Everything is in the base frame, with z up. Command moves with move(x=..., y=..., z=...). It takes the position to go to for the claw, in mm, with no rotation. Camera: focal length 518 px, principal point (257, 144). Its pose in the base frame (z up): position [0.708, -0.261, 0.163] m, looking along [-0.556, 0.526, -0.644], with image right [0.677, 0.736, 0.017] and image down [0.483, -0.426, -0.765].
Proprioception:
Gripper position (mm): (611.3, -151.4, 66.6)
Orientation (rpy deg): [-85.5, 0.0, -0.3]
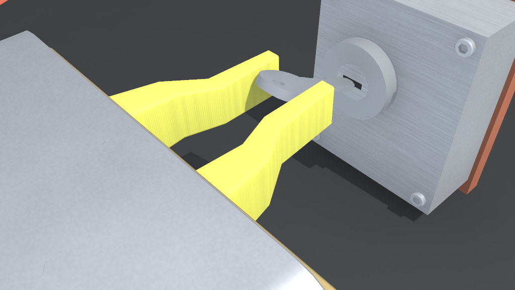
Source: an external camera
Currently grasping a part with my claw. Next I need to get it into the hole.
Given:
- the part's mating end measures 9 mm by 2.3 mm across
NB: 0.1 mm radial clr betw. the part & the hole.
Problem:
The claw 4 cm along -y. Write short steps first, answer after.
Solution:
Now at (611.3, -151.4, 66.6)
Move by (0.0, -40.0, 0.0)
x: 611.3 + 0.0 = 611.3
y: -151.4 - 40.0 = -191.4
z: 66.6 + 0.0 = 66.6
So: move(x=611.3, y=-191.4, z=66.6)
